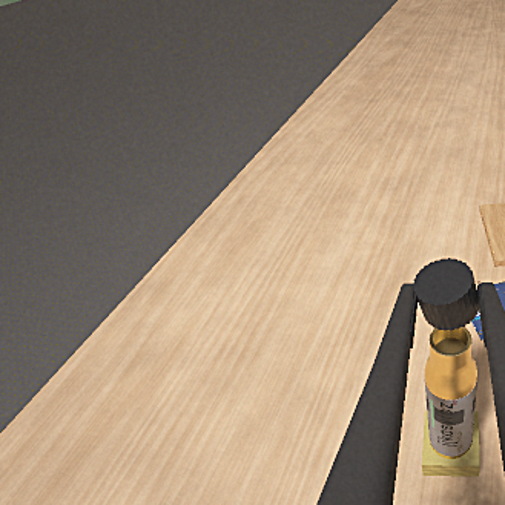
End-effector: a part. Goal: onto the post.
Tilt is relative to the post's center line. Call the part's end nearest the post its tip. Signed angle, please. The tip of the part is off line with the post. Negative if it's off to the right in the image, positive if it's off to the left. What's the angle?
-11°

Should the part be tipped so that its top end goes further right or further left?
right

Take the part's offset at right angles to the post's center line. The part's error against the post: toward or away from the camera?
Away

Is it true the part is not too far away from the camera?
No

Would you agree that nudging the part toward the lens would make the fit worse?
No
